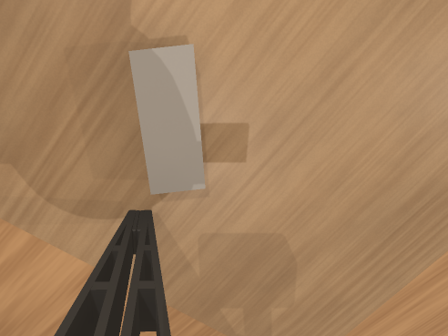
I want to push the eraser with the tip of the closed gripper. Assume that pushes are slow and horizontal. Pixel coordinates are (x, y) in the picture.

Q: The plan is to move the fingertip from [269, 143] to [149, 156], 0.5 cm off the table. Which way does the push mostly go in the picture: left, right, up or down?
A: left

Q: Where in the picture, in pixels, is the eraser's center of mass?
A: [170, 121]

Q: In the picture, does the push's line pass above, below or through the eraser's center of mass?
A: Below it

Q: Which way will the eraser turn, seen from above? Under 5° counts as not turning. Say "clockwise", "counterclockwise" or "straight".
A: clockwise
